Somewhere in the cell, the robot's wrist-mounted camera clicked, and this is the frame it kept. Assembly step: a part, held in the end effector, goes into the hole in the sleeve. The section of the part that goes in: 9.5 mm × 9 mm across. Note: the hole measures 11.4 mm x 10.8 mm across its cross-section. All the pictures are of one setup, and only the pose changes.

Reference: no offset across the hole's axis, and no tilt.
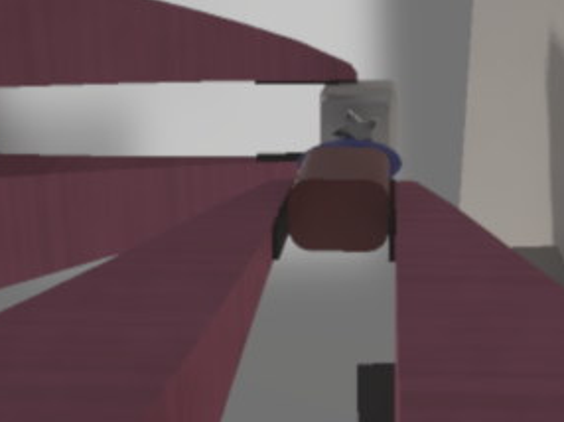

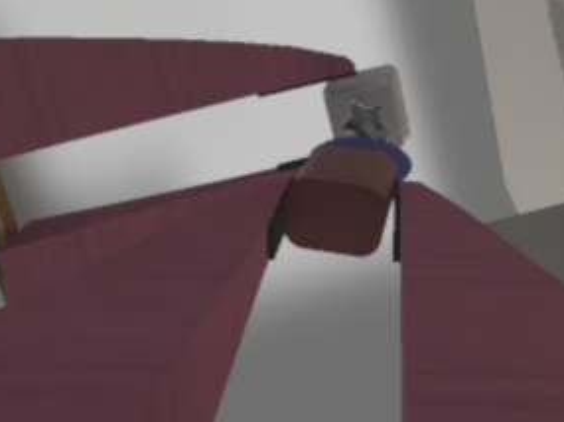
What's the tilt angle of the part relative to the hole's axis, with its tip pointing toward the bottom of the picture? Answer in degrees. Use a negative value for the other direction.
-1
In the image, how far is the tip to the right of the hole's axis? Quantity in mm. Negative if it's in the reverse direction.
2
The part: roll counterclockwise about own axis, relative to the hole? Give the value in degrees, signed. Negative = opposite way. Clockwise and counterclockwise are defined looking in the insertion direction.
-19
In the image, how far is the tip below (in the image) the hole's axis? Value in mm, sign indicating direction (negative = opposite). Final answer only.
2
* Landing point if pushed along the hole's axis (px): x=373, y=129
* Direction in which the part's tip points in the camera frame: [0.10, -0.24, 0.97]

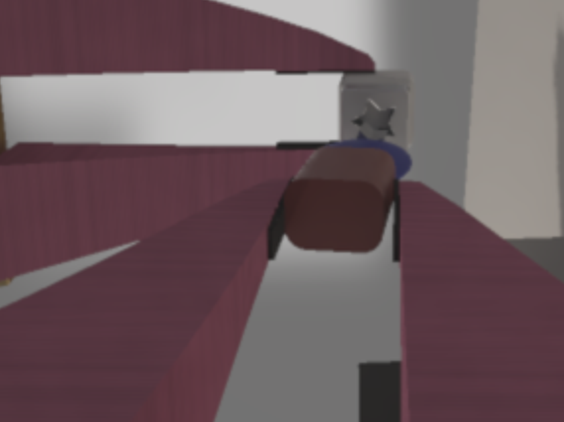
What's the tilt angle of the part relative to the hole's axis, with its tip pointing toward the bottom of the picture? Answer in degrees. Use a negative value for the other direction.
0
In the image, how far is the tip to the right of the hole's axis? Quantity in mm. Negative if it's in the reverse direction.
-1
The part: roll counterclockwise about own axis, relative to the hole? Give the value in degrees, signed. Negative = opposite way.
0
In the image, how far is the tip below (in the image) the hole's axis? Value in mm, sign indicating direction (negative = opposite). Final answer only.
2
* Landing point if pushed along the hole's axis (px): x=373, y=128
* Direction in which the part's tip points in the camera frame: [0.09, -0.22, 0.97]

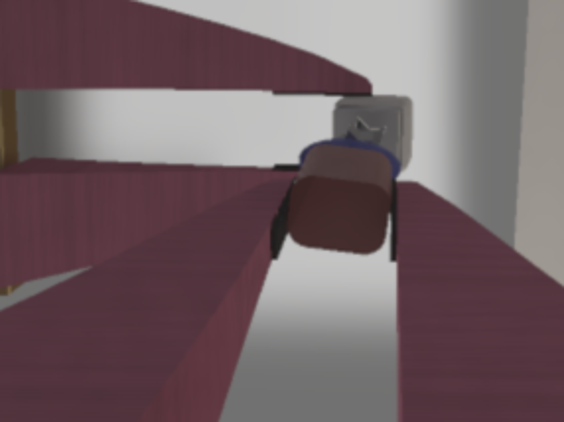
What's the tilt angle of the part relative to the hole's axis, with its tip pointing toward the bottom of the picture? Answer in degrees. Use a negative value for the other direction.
-5
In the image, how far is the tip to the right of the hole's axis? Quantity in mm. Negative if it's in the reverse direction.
-1
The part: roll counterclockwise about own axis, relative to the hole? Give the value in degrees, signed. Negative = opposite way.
-7
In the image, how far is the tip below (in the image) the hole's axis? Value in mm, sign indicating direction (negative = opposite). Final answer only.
-2
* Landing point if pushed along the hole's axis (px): x=360, y=134
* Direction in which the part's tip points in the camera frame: [0.00, -0.22, 0.97]

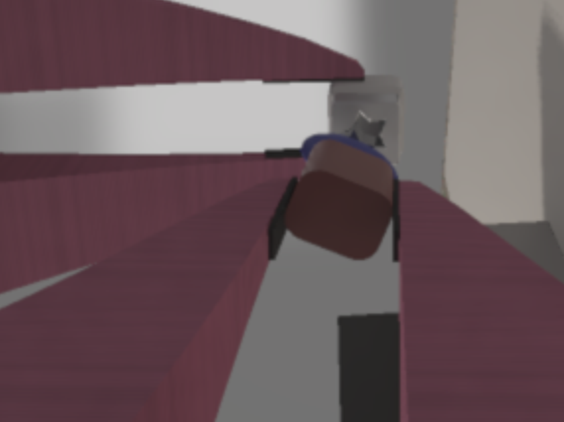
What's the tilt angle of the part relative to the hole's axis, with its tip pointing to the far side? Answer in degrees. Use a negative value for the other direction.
4
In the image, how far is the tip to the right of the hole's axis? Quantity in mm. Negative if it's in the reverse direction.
-3
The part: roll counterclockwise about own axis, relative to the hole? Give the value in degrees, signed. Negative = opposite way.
-22
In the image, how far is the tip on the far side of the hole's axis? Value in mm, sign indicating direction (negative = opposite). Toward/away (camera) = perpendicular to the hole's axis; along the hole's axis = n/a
-1
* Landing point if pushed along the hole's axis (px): x=355, y=129
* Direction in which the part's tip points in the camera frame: [0.00, -0.22, 0.97]

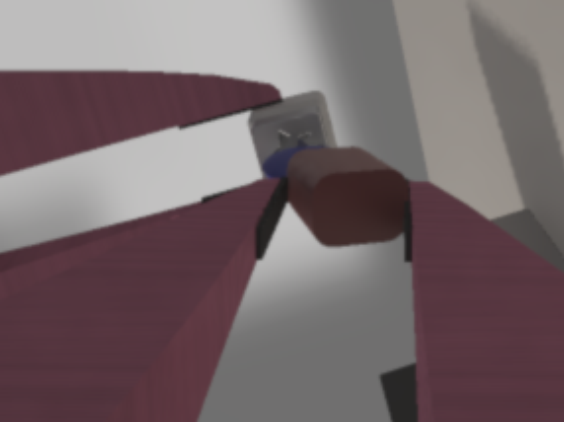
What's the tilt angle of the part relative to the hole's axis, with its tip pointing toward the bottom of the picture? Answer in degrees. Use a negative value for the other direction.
2
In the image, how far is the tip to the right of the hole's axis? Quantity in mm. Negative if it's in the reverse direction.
1
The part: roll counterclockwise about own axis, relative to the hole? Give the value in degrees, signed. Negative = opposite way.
-14
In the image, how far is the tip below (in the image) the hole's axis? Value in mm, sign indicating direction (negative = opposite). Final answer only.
-1
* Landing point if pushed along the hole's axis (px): x=296, y=146
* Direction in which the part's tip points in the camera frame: [-0.34, -0.15, 0.93]
